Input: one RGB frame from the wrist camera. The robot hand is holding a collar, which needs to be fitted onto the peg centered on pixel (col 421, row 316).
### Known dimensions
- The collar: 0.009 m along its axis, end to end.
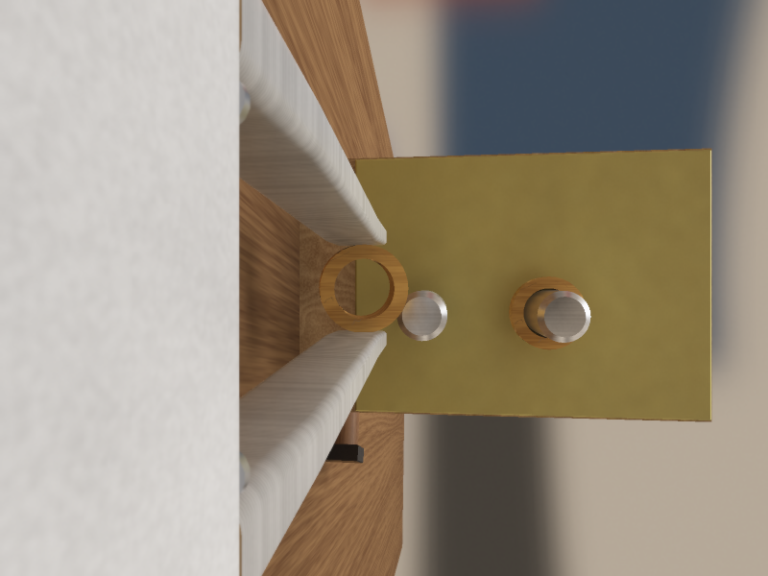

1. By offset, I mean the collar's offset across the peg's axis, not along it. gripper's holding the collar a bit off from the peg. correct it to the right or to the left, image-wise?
to the right

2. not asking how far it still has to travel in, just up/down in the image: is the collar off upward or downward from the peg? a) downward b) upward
b

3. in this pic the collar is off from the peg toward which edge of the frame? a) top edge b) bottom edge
a

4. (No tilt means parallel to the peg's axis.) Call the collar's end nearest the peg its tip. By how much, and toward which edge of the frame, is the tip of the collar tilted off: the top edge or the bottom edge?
4° toward the top edge

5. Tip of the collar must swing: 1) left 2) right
2
